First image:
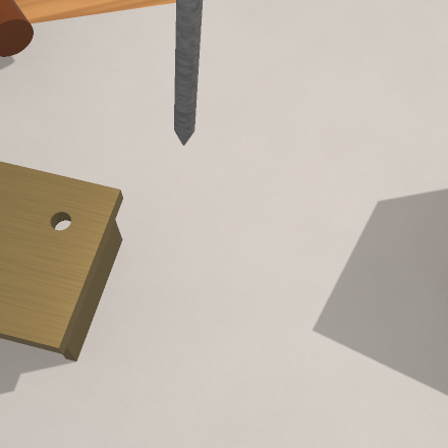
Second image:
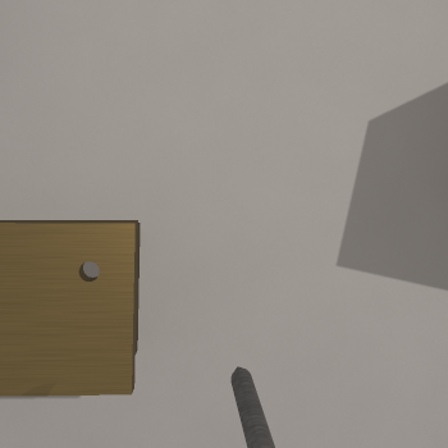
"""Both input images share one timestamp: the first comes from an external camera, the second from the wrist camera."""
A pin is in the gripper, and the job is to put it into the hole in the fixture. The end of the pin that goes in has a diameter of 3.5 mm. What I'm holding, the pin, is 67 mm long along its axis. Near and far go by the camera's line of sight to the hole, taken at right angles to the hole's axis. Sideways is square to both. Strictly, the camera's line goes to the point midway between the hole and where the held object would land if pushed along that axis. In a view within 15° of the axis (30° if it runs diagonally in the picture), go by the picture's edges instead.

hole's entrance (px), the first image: [60, 221]
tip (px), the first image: [183, 144]
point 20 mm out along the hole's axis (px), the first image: [40, 180]
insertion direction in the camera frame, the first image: [-0.01, 0.45, 0.89]
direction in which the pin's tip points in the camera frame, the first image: [-0.12, 0.42, 0.90]
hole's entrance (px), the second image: [89, 271]
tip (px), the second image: [238, 368]
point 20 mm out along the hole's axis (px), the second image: [70, 291]
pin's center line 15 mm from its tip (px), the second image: [247, 401]
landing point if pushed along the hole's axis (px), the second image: [240, 288]
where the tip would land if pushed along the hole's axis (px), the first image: [204, 272]

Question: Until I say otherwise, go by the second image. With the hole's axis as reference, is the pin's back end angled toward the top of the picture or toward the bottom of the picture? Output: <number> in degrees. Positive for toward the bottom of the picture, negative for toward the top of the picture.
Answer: 0

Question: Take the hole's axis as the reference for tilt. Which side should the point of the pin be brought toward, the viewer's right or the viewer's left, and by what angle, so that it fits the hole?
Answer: The viewer's right, 6°

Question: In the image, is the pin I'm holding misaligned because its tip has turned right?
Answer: No

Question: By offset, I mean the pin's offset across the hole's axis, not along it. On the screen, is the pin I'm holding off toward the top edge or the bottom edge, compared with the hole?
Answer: bottom

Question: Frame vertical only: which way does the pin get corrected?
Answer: Toward the top

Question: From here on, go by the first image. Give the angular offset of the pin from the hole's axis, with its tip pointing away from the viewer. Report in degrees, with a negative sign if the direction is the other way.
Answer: 3
